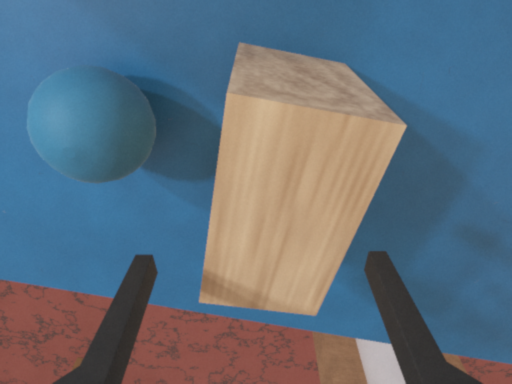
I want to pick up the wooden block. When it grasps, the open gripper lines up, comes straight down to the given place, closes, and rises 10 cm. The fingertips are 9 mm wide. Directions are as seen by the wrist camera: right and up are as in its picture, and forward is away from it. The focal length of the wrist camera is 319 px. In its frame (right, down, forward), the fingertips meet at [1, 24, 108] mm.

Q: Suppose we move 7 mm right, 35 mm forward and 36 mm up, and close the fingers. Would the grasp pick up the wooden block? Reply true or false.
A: true

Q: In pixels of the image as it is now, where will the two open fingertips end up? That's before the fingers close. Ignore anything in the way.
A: [195, 167] and [353, 164]

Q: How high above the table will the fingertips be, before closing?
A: 25 mm
